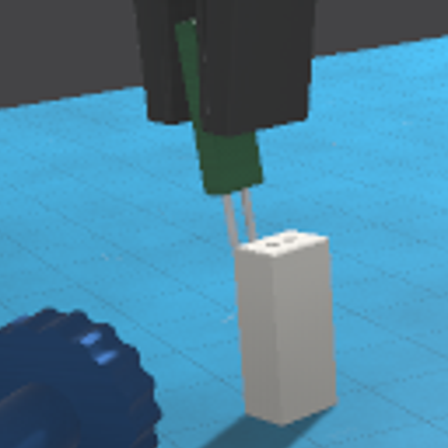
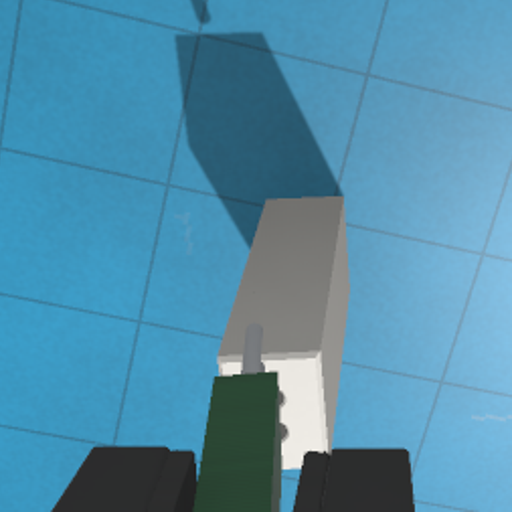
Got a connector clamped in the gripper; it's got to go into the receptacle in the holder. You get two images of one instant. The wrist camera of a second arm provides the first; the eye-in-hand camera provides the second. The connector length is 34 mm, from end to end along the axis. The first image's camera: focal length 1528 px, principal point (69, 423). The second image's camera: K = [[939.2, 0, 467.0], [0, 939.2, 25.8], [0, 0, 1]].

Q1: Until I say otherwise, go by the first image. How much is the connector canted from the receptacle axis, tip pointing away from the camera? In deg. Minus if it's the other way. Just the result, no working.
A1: -3.3

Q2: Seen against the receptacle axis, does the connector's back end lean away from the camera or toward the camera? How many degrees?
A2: away, 3.3°

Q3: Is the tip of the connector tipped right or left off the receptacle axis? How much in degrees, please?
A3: right, 5.6°

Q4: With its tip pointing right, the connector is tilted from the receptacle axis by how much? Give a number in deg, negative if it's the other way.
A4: 5.6

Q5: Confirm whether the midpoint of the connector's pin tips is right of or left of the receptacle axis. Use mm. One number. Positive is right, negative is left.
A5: -5.6

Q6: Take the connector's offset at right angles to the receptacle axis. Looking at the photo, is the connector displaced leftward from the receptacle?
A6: Yes

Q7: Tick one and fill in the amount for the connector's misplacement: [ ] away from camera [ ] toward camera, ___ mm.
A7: Toward camera, 5.8 mm

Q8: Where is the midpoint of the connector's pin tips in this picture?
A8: (244, 244)

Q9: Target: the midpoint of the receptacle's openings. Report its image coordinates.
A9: (280, 241)

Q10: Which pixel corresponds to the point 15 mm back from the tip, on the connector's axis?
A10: (227, 147)

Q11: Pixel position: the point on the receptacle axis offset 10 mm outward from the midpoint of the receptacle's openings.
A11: (277, 178)

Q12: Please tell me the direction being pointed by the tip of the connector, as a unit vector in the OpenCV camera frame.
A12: [0.20, 0.94, 0.29]

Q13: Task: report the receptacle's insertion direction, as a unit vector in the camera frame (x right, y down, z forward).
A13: [0.11, 0.93, 0.36]

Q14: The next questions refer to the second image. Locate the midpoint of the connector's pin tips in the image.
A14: (255, 349)

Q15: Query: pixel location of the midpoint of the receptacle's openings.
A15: (274, 416)

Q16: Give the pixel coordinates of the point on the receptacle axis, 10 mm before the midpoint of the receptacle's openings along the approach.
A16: (255, 507)

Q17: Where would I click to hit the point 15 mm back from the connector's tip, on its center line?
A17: (243, 482)

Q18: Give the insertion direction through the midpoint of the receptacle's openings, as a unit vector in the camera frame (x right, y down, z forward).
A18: [-0.05, -0.31, 0.95]

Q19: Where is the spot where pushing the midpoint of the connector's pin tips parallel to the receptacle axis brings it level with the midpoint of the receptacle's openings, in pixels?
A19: (258, 337)

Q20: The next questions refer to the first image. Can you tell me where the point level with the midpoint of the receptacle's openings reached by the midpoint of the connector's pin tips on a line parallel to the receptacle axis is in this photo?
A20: (245, 254)
